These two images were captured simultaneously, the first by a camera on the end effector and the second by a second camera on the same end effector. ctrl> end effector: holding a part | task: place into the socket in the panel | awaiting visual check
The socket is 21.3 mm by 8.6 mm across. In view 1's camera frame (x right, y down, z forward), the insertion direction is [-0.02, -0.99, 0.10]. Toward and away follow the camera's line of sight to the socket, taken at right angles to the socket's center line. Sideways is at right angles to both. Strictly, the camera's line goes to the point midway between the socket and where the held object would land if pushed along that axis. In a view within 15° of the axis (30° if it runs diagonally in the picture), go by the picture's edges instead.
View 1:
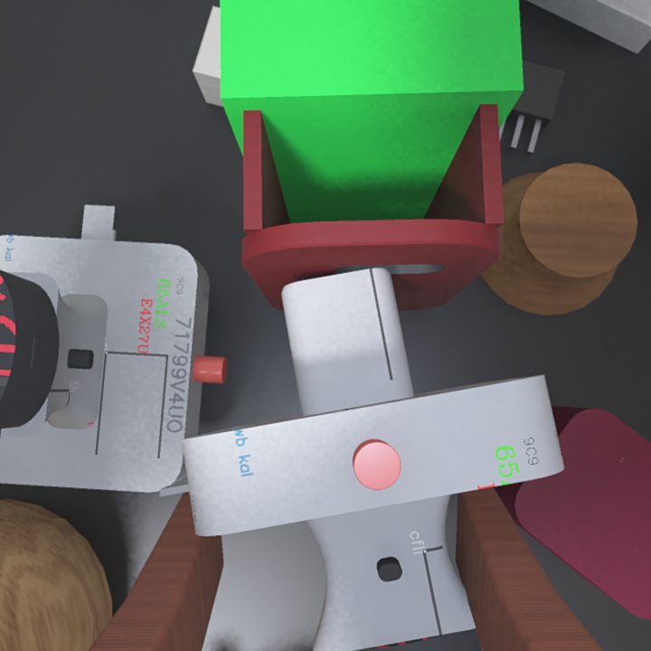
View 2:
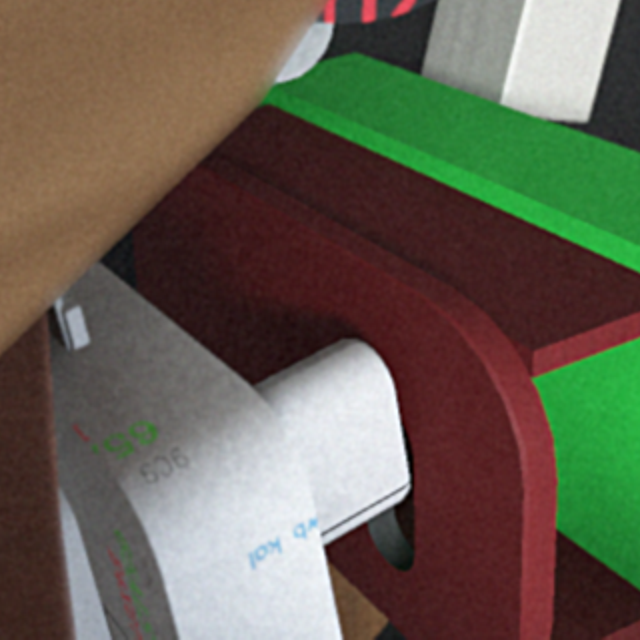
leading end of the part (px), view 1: (335,279)
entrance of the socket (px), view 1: (388,269)
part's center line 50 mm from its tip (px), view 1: (383,547)
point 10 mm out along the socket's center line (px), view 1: (390,322)
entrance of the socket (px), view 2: (389,488)
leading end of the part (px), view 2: (377,417)
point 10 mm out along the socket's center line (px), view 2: (316,517)
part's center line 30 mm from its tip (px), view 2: (147,543)
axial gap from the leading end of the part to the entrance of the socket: 2 mm
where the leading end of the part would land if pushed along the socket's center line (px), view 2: (389,412)
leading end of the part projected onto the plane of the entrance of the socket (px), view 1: (334,270)
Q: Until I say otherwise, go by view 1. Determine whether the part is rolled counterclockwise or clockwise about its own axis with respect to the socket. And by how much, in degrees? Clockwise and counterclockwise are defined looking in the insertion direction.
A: 0.0°
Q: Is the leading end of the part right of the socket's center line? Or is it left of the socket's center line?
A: left
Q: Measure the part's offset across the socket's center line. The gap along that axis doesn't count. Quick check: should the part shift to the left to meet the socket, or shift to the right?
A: It should shift to the right.
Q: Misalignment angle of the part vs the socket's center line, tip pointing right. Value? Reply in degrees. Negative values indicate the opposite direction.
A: -8.9
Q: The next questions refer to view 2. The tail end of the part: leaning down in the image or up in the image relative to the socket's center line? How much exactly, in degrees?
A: down, 7.0°
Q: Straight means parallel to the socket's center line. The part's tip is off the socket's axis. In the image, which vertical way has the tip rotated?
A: Up
